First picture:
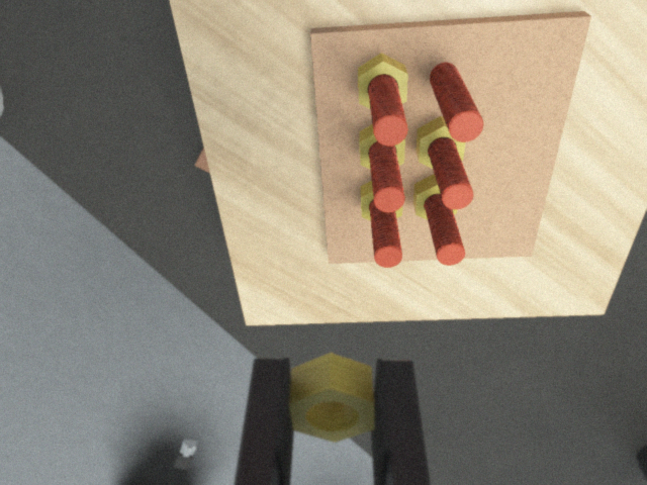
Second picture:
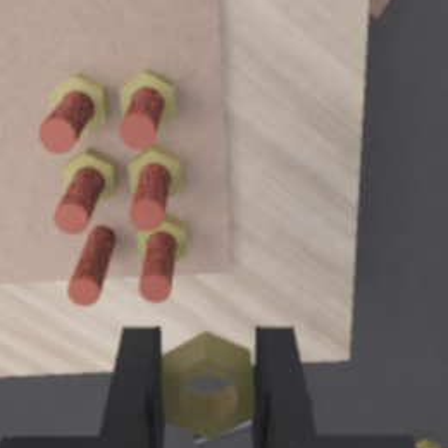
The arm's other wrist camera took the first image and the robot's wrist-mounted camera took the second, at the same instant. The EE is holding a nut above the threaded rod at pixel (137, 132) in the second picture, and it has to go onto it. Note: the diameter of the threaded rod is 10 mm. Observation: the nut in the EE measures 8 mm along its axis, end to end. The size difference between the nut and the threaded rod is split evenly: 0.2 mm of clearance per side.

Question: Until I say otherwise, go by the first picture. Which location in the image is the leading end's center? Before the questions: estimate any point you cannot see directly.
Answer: (332, 380)
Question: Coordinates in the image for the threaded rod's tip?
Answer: (388, 257)
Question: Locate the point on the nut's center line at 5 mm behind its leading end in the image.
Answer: (332, 401)
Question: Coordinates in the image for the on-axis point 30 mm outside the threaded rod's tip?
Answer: (396, 323)
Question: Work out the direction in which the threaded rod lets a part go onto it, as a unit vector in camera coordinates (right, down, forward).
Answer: [0.02, -0.63, 0.78]
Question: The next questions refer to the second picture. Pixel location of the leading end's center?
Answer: (208, 371)
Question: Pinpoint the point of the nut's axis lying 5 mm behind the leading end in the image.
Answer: (208, 387)
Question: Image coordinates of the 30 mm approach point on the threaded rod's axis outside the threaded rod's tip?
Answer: (123, 170)
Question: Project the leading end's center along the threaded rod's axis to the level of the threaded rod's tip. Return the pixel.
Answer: (209, 222)
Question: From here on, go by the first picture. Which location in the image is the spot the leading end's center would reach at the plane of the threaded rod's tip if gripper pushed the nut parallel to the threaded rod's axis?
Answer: (333, 195)
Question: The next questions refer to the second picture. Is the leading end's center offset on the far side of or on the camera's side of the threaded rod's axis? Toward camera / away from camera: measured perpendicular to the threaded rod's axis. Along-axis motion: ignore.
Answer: far side
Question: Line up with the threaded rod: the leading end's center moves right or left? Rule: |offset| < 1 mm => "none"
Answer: left
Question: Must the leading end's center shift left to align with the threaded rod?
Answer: yes
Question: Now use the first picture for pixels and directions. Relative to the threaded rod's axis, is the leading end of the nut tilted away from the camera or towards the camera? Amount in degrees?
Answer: 0°
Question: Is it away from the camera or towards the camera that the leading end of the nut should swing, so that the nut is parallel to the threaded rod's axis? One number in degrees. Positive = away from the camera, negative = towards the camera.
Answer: 0
